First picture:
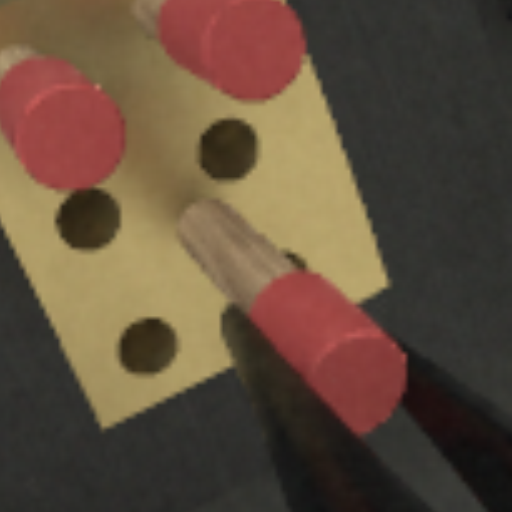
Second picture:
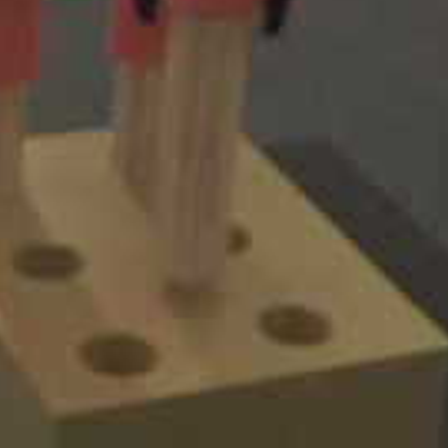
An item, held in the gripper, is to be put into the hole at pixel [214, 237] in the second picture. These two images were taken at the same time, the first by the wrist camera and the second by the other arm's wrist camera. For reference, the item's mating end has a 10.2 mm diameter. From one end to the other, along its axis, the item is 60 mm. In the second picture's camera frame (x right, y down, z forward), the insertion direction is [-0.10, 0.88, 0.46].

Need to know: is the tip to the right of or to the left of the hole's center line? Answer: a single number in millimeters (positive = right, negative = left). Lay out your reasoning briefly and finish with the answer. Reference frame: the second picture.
Tip at x=188, y=271, hole at x=214, y=237
Gap along the axis ≈ 0.9 mm
Pushed straight in, it lands at x=187, y=277
Its miss has a component of 23.3 px left
Scale that way ≈ 7.27 px/mm
Offset = 23.3 / 7.27 = 3.2 mm
=> -3.2

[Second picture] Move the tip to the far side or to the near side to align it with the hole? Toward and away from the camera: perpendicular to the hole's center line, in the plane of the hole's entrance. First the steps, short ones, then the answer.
The second picture: tip at x=188, y=271, hole at x=214, y=237
The first picture: tip at x=205, y=225, hole at x=228, y=150
Let g be the gap along the axis, d the offset away from the second picture's camera, and s the offset to the right in the second picture
s ≈ -3.2 mm
In the second picture it looks -4.9 mm out along the axis: 0.88 g + 0.47 d = -4.9
In the first picture it looks 11.8 mm across the axis (down is positive): -0.83 d - 0.56 s = 11.8
Solving: g = 0.9 mm, d = -12.1 mm
=> Far side
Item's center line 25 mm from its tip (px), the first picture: x=257, y=280
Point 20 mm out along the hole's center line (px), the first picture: x=274, y=185
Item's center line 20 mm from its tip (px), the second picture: x=199, y=138
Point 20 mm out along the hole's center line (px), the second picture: x=227, y=108
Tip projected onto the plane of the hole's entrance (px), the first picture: x=203, y=223

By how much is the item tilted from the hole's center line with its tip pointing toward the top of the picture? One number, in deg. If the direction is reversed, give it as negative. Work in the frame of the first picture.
0

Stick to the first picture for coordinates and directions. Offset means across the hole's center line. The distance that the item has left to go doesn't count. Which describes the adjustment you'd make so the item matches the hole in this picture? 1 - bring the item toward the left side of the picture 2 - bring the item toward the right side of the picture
2
